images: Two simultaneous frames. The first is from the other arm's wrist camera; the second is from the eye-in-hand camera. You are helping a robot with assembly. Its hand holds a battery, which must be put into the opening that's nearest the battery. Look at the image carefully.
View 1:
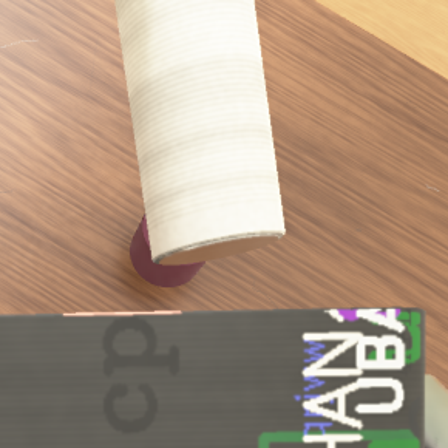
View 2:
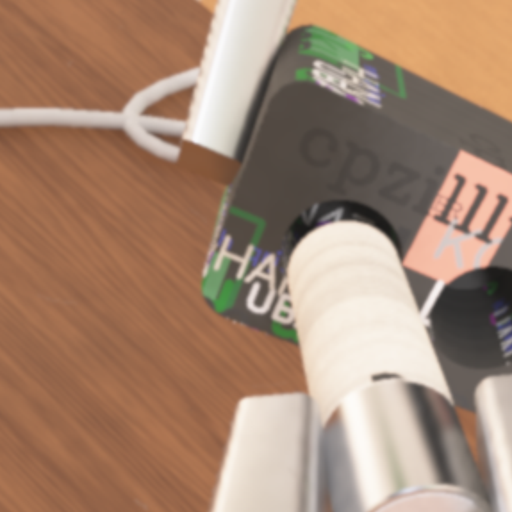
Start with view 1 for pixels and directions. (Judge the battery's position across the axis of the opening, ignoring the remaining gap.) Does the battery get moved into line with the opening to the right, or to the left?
left
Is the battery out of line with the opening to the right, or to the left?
right
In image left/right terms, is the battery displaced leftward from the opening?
No
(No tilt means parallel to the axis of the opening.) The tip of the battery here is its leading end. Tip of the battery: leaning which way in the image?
Right
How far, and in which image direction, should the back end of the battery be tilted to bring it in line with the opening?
7° to the right
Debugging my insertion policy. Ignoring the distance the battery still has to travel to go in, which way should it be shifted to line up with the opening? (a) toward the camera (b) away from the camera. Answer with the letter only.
b
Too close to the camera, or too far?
Too close.
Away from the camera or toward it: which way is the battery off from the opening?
toward
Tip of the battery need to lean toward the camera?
Yes
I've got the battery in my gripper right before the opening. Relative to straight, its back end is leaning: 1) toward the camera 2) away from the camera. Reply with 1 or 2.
1
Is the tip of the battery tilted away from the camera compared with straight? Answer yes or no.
yes
